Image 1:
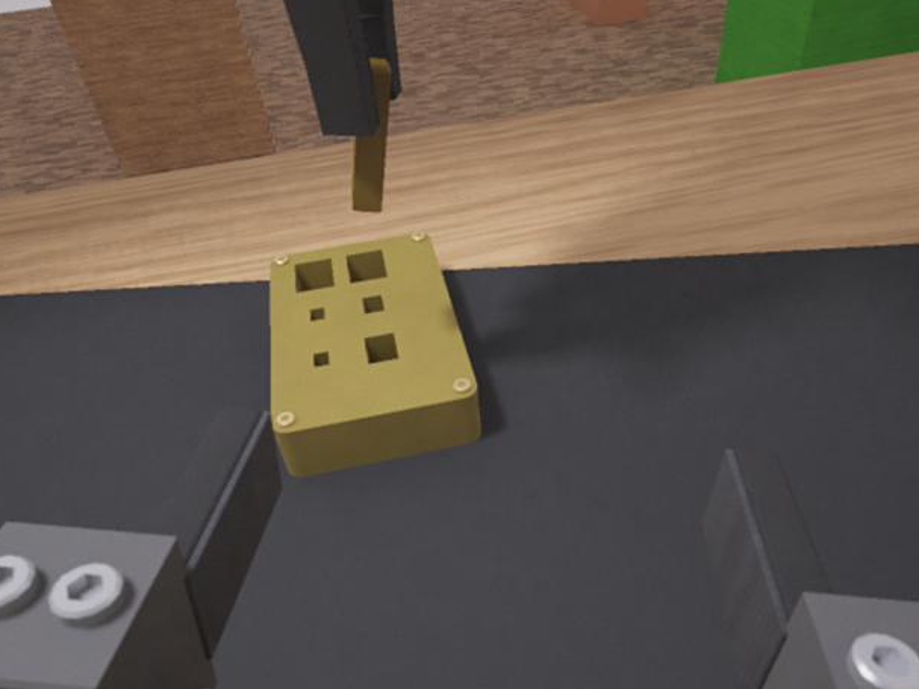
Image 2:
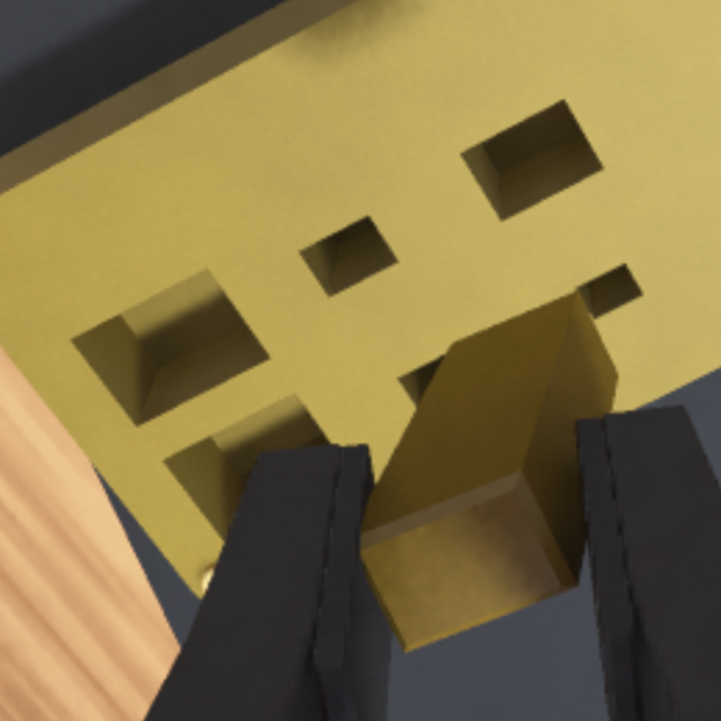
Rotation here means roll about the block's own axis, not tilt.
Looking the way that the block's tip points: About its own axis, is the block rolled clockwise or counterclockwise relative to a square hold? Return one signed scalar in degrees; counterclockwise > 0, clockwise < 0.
19
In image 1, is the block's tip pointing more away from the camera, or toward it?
away
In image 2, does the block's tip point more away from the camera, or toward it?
away
